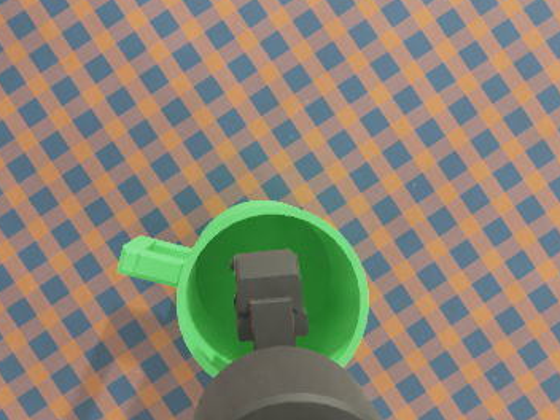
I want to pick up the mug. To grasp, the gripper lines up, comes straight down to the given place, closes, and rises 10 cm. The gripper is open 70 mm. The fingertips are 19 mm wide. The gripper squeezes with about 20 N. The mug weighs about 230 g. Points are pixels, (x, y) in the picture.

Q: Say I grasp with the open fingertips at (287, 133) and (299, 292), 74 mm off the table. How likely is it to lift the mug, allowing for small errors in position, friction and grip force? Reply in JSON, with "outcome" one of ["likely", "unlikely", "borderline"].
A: {"outcome": "likely"}
